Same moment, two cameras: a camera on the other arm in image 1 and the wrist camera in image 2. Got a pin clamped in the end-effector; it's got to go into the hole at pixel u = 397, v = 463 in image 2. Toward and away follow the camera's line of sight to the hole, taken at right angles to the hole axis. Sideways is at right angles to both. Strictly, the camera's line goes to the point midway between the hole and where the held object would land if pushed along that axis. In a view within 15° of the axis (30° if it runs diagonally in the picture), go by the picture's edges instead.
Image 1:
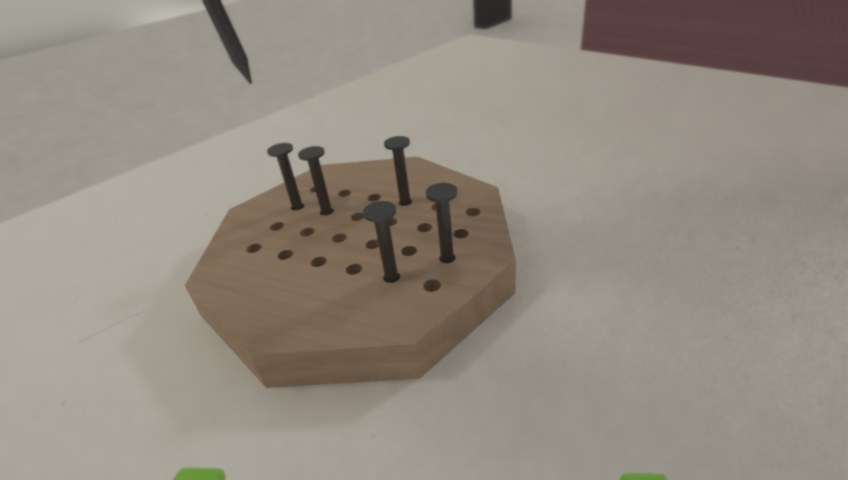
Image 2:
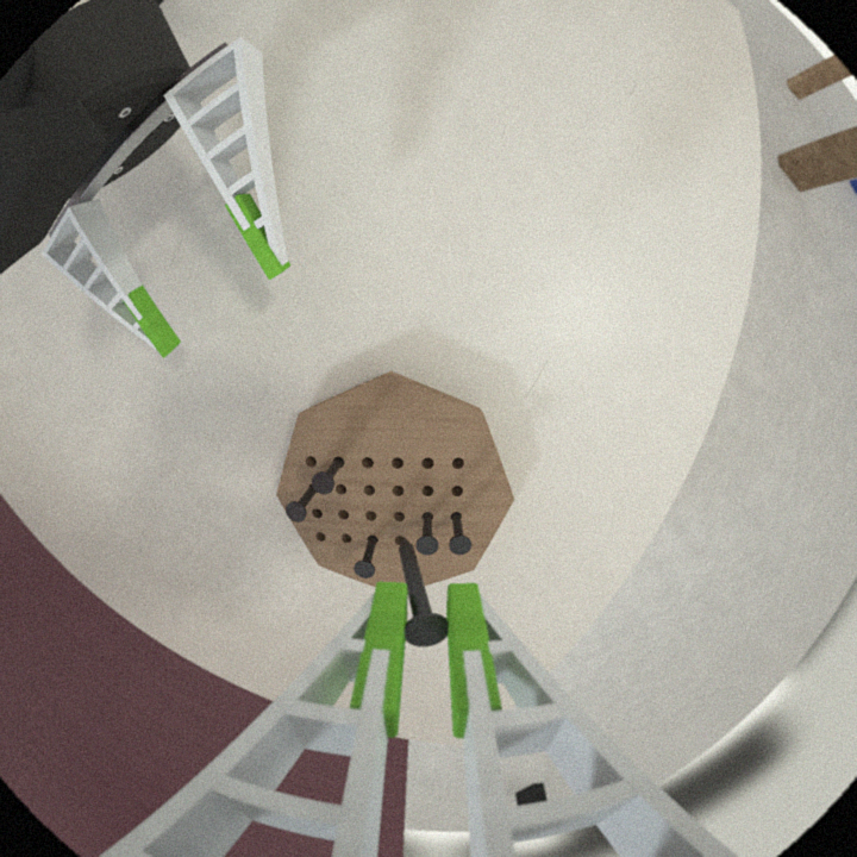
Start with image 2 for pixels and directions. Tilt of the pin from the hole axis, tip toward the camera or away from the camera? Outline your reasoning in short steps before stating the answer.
Tip at [403, 537]
30 mm back along its center line: [420, 605]
If it were straight, that would be at [394, 607]
The difference has a component of 4.9 px toward the camera
At about 3.21 px/mm, that's 4.9 / 3.21 = 1.5 mm
Its back end leans asin(1.5 / 30) = 3° that way, so its tip points away from the camera
Answer: away

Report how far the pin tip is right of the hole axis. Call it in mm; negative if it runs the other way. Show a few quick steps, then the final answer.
Tip at [403, 537], hole at [397, 463]
Gap along the axis ≈ 59.0 mm
Pushed straight in, it lands at [412, 468]
Its miss has a component of 16.1 px right
Scale that way ≈ 2.22 px/mm
Offset = 16.1 / 2.22 = 7.3 mm
Answer: 7.3

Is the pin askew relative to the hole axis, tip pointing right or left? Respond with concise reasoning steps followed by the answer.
Tip at [403, 537]
30 mm back along its center line: [420, 605]
If it were straight, that would be at [394, 607]
The difference has a component of 24.8 px right
At about 4.59 px/mm, that's 24.8 / 4.59 = 5.4 mm
Its back end leans asin(5.4 / 30) = 10° that way, so its tip points left
Answer: left
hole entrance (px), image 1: [318, 261]
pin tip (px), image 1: [251, 84]
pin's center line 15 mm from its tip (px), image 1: [223, 25]
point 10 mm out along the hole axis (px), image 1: [311, 238]
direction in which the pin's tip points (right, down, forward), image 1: [0.27, 0.80, 0.53]
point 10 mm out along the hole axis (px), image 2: [395, 471]
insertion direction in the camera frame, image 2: [0.00, -0.24, 0.97]
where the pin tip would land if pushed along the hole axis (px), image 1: [305, 254]
